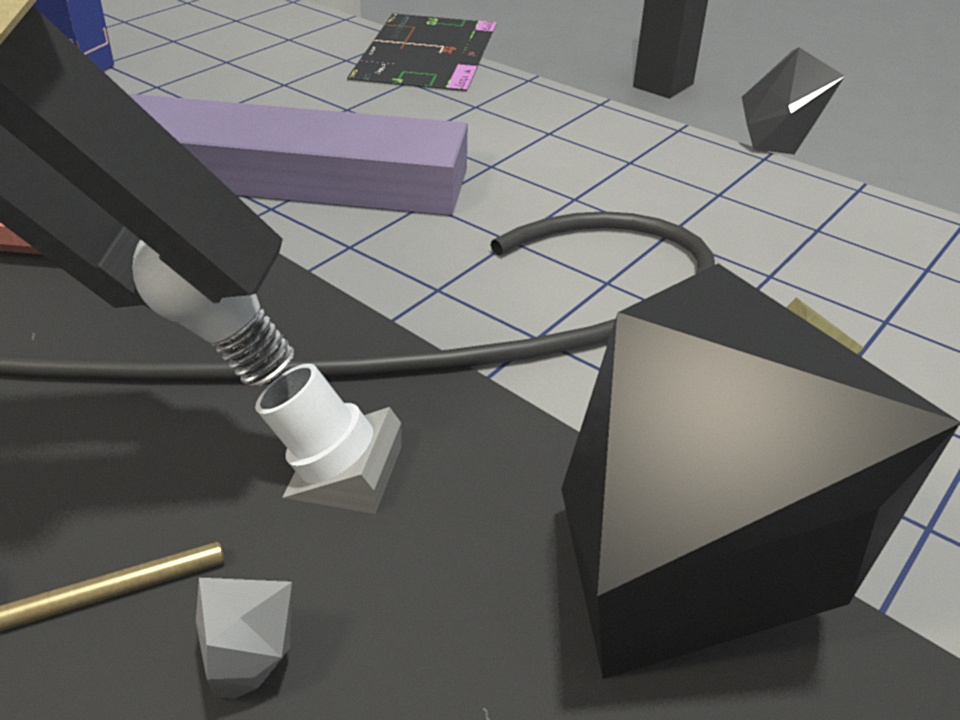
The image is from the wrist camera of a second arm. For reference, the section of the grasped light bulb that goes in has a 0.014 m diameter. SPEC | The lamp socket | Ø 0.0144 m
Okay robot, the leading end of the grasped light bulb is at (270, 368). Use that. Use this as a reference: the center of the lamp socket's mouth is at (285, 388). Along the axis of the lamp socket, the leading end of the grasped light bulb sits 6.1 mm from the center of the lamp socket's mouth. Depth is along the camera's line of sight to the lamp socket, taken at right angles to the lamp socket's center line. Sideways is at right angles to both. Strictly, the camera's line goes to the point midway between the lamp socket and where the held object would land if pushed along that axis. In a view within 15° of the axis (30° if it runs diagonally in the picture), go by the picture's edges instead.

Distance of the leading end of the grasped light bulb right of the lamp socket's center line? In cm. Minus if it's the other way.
0.01
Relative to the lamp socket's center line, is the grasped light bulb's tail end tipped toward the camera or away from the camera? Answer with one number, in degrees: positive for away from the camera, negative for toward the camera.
0
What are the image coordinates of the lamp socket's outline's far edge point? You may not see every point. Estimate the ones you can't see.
(278, 379)
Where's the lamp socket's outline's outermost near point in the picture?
(293, 397)
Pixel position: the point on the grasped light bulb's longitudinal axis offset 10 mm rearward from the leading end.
(244, 335)
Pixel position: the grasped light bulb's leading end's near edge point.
(277, 376)
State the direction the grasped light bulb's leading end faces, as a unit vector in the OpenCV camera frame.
[0.49, 0.74, 0.46]
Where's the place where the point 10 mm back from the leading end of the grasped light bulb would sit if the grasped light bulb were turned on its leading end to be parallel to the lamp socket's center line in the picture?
(244, 335)
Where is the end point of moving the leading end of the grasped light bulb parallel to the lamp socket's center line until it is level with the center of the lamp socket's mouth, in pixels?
(286, 387)
